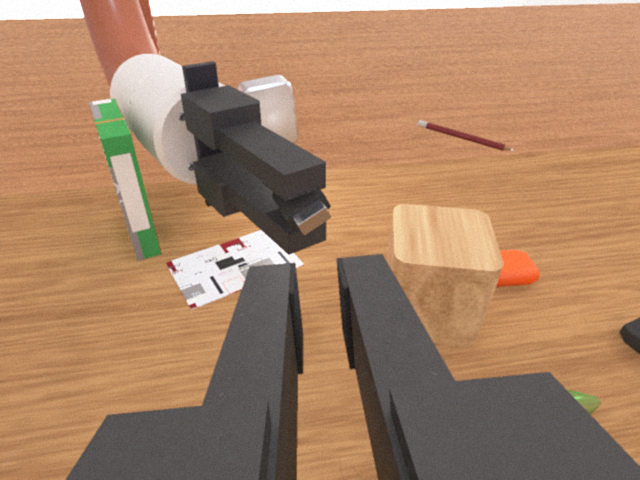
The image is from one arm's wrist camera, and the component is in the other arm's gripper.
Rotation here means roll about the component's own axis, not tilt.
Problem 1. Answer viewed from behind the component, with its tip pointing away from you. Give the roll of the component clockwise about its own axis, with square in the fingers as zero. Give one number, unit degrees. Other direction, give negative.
26
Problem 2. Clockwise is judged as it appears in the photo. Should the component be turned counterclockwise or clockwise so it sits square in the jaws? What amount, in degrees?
clockwise, 26°
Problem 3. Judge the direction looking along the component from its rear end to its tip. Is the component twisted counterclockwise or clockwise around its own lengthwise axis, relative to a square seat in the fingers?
clockwise
